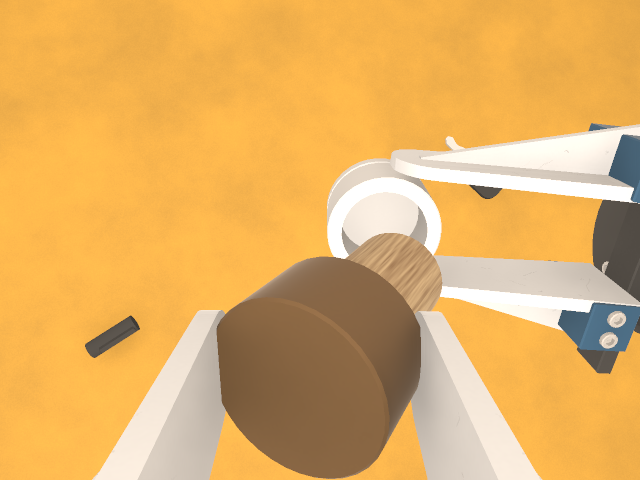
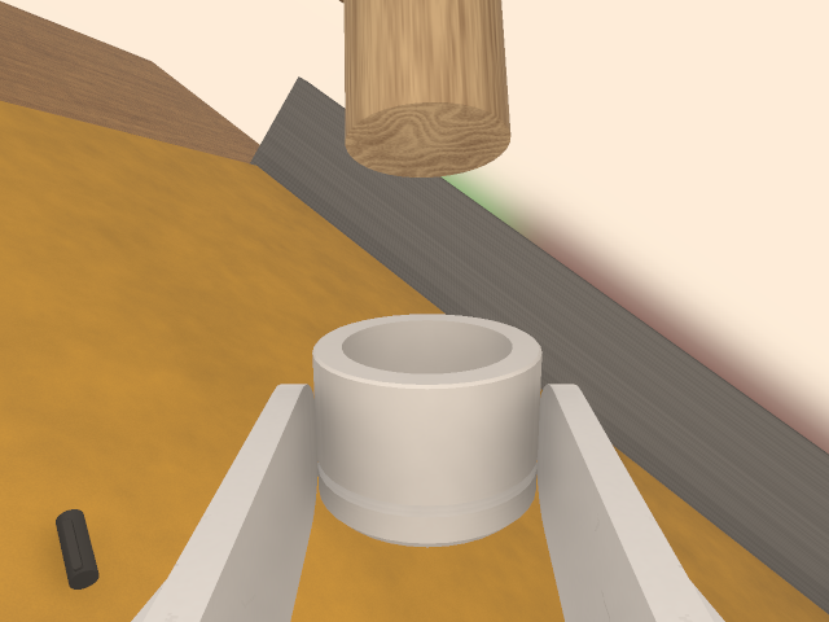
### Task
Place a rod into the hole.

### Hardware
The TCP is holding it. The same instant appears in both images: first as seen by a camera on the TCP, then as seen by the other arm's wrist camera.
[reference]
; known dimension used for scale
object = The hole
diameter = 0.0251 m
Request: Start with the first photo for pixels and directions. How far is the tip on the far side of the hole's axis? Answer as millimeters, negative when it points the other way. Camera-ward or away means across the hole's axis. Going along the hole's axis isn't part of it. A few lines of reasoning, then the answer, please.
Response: The first photo: tip at x=396, y=277, hole at x=384, y=233
The second photo: tip at x=427, y=144, hole at x=427, y=343
Let g be the gap along the axis, d the offset away from the first photo's camera, and s the offset to the right in the first photo
s ≈ -0.2 mm
In the first photo it looks 11.0 mm out along the axis: 0.39 g + 0.92 d = 11.0
In the second photo it looks 27.4 mm out along the axis: 0.95 g - 0.13 d - 0.28 s = 27.4
Solving: g = 28.8 mm, d = -0.2 mm
So: -0.2
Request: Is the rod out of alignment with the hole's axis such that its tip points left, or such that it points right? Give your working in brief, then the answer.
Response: Tip at x=396, y=277
30 mm back along its center line: x=342, y=336
If it were straight, that would be at x=416, y=349
The difference has a component of 68.2 px left
At about 5.21 px/mm, that's 68.2 / 5.21 = 13.1 mm
Its back end leans asin(13.1 / 30) = 26° that way, so its tip points right
So: right
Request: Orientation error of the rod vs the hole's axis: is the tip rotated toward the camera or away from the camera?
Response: away
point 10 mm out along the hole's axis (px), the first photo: x=388, y=246
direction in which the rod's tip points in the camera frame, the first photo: [0.46, -0.32, 0.83]
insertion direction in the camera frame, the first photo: [0.00, -0.38, 0.92]
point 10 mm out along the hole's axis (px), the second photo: x=426, y=277
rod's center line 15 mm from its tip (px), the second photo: x=424, y=46
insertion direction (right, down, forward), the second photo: [0.00, 0.97, 0.26]
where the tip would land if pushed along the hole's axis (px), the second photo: x=428, y=343
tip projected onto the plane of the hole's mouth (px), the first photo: x=383, y=232
